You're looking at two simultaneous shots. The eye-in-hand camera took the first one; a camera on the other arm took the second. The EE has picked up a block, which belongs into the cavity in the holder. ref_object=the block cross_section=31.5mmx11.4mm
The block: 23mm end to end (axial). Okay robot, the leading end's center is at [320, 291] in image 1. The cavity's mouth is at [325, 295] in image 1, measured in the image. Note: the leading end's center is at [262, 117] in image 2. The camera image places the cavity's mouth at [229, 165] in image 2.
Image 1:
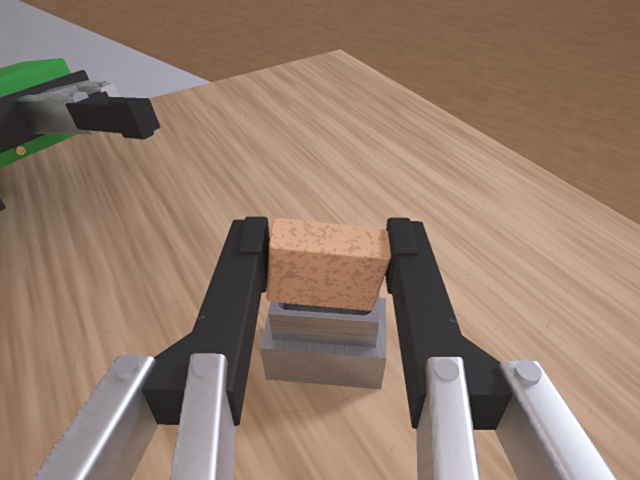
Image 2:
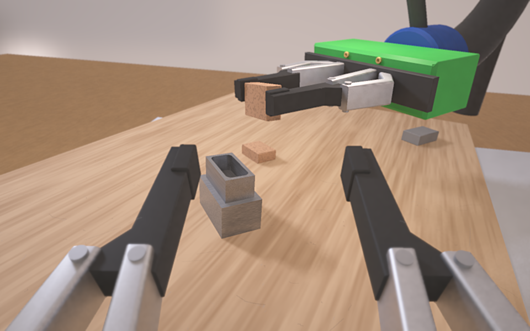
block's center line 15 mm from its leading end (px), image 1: [327, 257]
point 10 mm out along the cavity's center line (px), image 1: [325, 278]
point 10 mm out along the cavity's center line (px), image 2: [229, 152]
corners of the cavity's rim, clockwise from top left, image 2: [209, 157], [230, 154], [250, 174], [227, 178]
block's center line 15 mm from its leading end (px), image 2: [262, 95]
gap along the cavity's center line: 33.0 mm
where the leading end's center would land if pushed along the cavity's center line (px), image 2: [259, 159]
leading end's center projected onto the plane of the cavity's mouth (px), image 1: [321, 351]
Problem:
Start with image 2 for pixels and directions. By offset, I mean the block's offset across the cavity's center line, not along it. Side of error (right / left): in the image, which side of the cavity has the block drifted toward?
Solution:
Right
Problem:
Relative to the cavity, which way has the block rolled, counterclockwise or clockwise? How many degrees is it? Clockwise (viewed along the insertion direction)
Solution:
5 deg counterclockwise
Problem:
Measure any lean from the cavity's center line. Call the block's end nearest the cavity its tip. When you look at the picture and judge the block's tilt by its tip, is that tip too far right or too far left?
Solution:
The tip is too far right.
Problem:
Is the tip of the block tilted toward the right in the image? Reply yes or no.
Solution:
yes
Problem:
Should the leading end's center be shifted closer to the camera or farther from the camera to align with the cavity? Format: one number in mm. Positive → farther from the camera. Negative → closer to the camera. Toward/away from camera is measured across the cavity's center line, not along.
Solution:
-11.0
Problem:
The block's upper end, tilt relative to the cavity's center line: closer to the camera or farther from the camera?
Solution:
farther
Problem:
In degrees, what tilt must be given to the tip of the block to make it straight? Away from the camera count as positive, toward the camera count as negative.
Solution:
+7°
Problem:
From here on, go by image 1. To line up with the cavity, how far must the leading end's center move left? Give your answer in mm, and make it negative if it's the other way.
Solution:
-1.7
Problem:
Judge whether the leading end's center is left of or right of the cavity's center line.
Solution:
left
